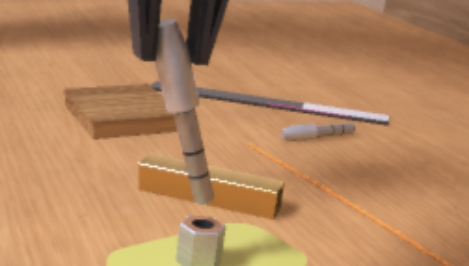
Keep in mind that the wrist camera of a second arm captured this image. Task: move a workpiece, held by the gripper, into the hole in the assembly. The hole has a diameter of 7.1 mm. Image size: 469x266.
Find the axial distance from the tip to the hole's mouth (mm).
6.8 mm
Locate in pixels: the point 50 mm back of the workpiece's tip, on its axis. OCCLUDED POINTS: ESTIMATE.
(165, 30)
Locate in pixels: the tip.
(204, 201)
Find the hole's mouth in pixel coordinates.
(203, 224)
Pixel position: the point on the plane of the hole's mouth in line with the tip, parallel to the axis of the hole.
(202, 221)
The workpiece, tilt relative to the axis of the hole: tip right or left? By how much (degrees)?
right, 18 degrees
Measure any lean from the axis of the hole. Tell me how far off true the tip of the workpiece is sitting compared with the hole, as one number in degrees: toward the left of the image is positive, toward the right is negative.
-18°
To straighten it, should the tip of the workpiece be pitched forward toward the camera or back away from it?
The tip should be pitched forward toward the camera.
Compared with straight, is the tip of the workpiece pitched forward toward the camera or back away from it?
The tip is pitched back away from the camera.
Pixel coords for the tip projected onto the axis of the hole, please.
(205, 203)
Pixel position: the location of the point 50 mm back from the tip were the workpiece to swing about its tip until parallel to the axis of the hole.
(227, 24)
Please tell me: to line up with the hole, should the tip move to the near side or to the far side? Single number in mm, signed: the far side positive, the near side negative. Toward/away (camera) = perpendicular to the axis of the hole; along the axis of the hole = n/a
-2.0
